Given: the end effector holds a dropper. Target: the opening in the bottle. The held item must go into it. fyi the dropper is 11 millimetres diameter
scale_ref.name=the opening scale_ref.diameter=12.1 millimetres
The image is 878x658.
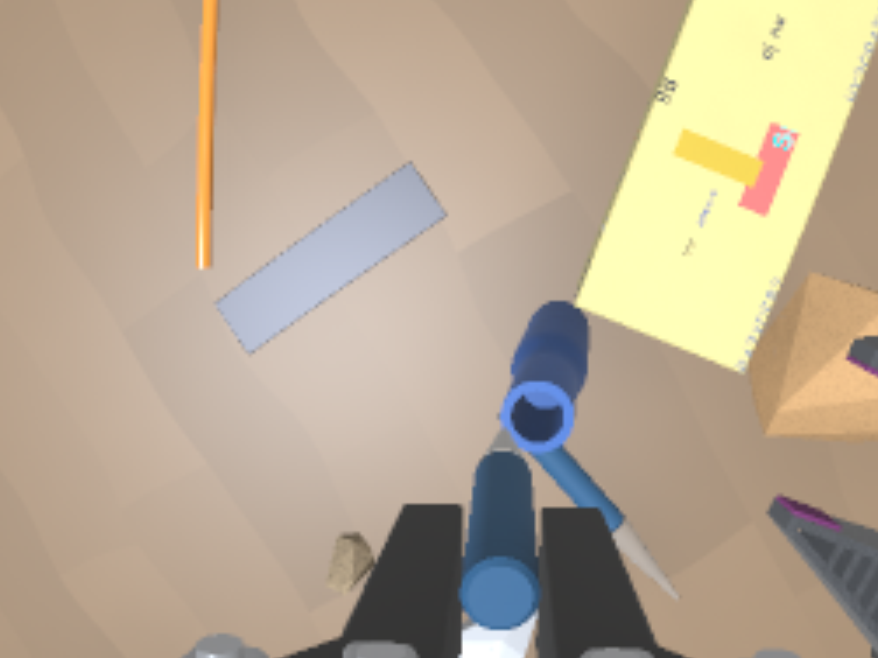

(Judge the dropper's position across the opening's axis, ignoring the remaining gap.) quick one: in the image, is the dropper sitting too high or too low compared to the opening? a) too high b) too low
b
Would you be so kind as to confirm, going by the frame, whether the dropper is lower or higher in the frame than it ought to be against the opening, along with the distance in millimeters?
Lower, 3 mm
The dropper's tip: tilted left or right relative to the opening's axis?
Left
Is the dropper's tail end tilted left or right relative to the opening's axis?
Right
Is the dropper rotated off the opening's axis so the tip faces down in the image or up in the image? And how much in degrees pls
0°
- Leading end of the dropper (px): (504, 432)
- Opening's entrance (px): (537, 417)
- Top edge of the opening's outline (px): (537, 391)
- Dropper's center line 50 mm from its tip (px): (502, 495)
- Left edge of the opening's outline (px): (511, 416)
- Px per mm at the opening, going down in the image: 4.3
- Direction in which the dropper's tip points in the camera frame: [0.02, -0.25, 0.97]
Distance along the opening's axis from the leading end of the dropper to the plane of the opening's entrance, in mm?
Hard to tell when looking along the axis: roughly 0 to 22 mm. A look from the side would settle it.
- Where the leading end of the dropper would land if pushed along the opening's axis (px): (504, 430)
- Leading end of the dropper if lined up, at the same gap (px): (537, 418)
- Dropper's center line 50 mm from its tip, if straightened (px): (480, 496)
